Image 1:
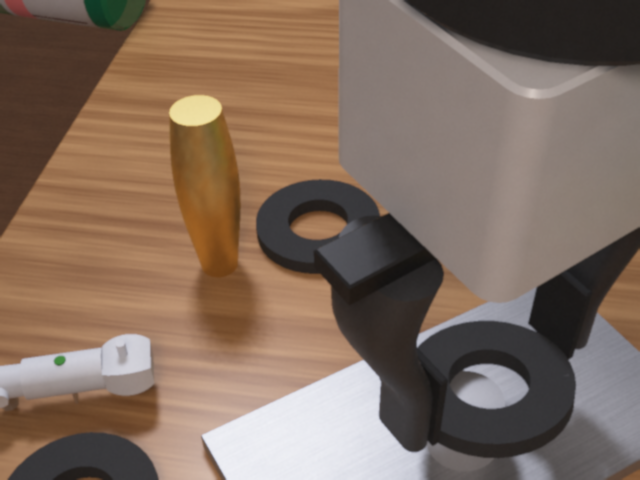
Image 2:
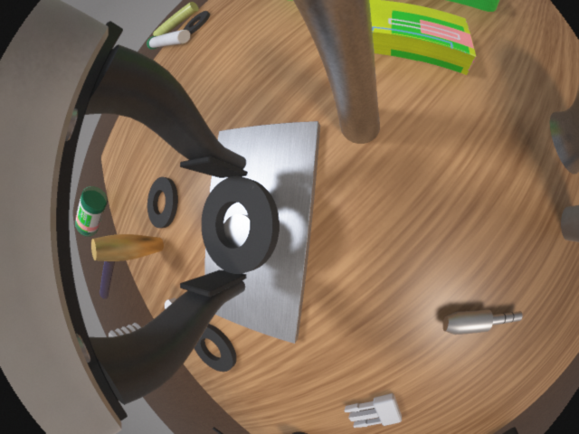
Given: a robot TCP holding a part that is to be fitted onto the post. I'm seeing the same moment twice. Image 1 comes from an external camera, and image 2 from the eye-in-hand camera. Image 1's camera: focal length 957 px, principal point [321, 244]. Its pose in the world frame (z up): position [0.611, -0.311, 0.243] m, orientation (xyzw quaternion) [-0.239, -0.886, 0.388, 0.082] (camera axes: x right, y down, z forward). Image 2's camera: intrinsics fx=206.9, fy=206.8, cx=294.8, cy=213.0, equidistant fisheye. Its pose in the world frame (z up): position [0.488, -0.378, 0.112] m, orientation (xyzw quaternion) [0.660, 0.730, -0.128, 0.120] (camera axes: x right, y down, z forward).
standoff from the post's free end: 2.5 mm
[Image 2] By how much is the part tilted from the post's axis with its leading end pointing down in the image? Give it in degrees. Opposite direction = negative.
1
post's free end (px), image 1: [466, 400]
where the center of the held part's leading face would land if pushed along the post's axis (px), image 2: [242, 224]
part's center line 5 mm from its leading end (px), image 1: [489, 380]
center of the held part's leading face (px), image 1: [488, 392]
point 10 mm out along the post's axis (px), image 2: [225, 236]
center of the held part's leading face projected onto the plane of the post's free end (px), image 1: [488, 398]
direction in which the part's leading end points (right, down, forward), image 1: [0.09, 0.78, 0.61]
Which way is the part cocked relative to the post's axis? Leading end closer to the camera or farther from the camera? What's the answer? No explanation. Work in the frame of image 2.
closer
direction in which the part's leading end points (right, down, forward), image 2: [0.44, 0.04, 0.90]
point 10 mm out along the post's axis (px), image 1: [468, 378]
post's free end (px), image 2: [237, 235]
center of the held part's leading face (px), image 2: [239, 224]
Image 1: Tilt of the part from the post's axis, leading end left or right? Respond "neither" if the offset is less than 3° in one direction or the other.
right
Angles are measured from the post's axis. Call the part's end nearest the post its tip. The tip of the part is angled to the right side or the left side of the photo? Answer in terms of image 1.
It is angled to the right side.
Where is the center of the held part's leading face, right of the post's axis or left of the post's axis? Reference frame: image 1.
right
